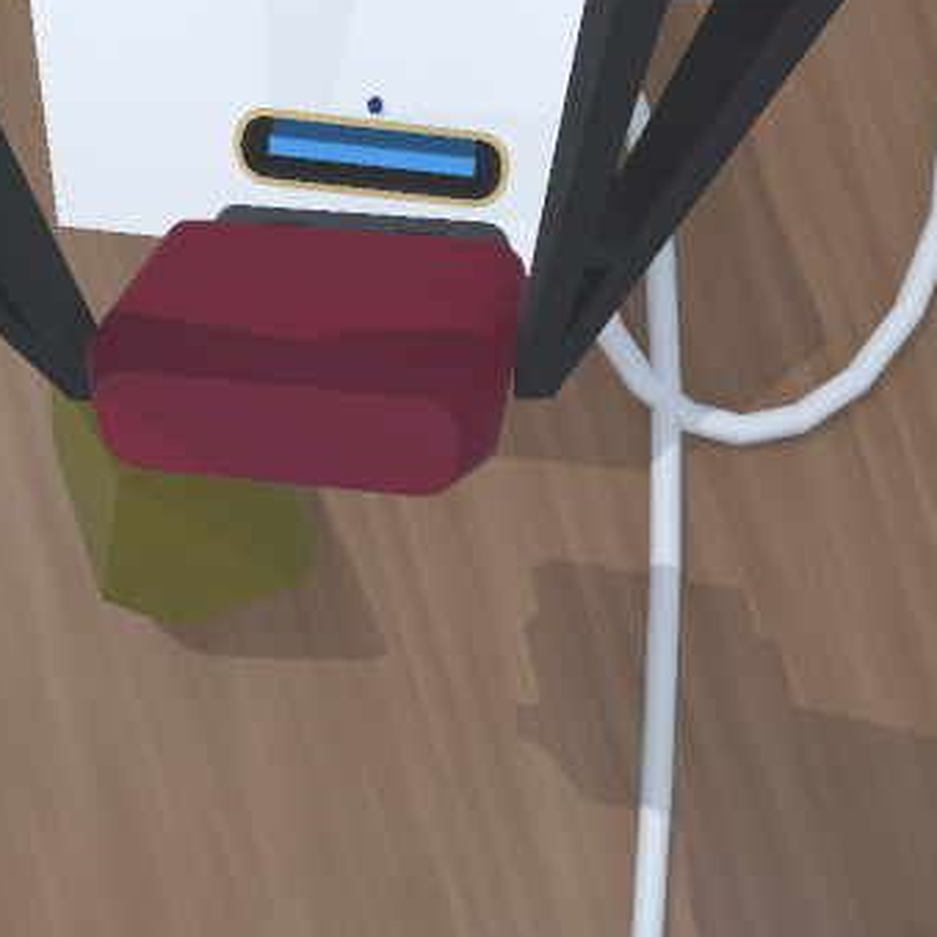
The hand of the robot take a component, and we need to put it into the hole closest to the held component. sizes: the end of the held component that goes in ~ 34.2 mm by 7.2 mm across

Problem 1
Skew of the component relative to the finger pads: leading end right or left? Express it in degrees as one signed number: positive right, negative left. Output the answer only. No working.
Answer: 10
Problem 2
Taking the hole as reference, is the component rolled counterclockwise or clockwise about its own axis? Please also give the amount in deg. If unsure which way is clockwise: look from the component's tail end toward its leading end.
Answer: Counterclockwise, 5°
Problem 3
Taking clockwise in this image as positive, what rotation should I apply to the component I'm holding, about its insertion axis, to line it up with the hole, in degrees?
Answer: +5°
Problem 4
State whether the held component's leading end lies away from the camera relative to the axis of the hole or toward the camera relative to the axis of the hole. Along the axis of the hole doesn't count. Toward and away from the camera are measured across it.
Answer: Toward
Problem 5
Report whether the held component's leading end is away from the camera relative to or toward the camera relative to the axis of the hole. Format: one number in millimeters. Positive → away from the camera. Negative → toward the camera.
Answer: -2
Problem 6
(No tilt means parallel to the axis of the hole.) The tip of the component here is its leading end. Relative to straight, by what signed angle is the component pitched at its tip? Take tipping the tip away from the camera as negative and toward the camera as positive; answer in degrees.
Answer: +2°
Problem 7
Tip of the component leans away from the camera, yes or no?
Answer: No
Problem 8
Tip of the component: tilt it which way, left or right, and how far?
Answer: 7° to the left
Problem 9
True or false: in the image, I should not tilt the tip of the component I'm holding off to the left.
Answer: False
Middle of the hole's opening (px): (371, 159)
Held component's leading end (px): (361, 244)
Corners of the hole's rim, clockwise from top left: (241, 113), (505, 142), (496, 203), (242, 175)
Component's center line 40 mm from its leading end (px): (275, 432)
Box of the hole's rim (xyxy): [241, 113, 505, 203]
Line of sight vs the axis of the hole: 20°
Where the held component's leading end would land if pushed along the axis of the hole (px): (377, 147)
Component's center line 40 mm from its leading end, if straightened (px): (328, 434)
